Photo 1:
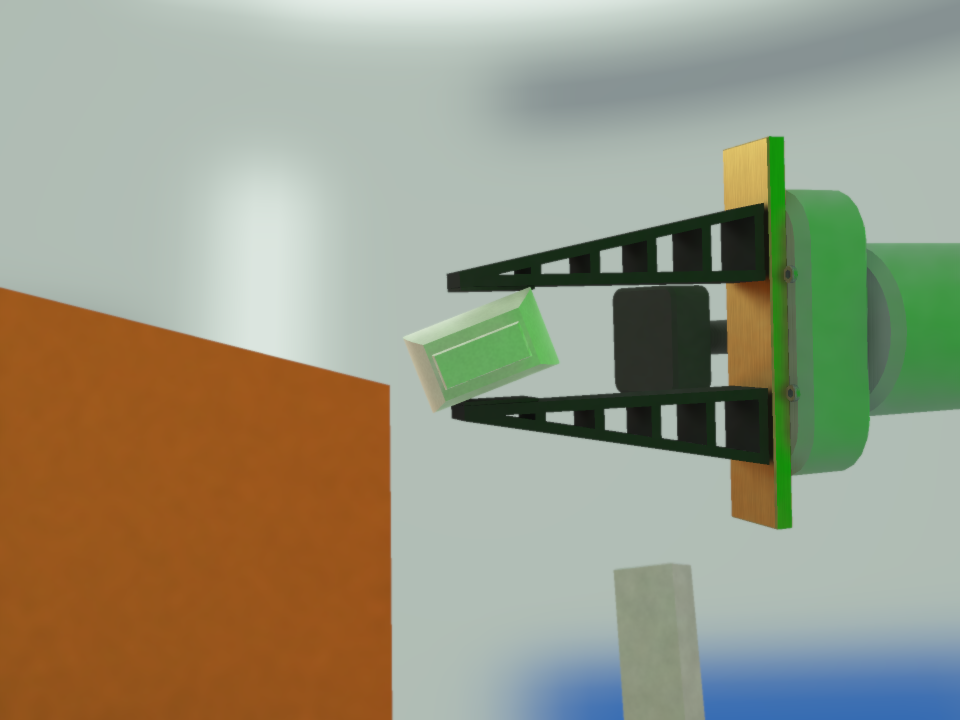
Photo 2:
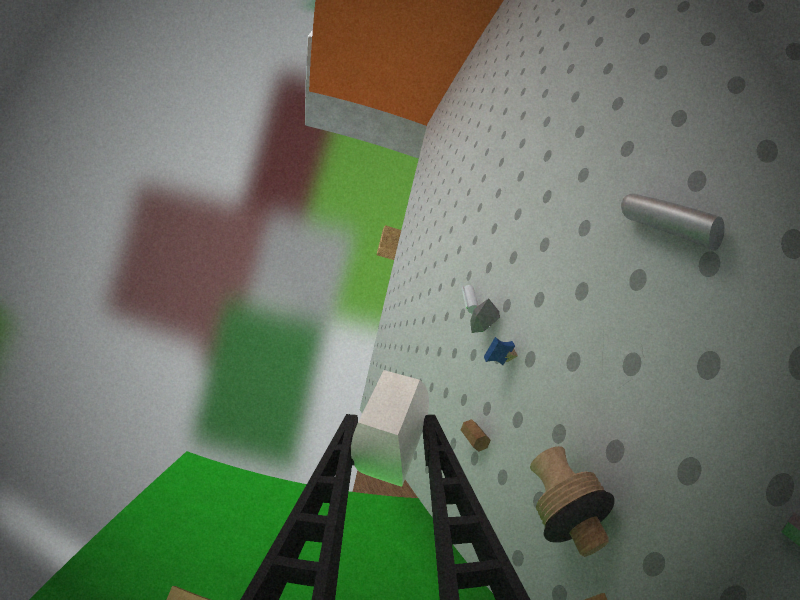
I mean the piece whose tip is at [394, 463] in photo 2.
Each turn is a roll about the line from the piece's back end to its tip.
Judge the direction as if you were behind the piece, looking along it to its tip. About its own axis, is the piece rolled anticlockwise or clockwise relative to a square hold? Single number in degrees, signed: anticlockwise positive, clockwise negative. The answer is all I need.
-20

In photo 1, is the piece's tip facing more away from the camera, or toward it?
toward

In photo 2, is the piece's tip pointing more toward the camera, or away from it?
away

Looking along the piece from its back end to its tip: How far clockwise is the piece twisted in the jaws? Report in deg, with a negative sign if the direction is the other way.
20
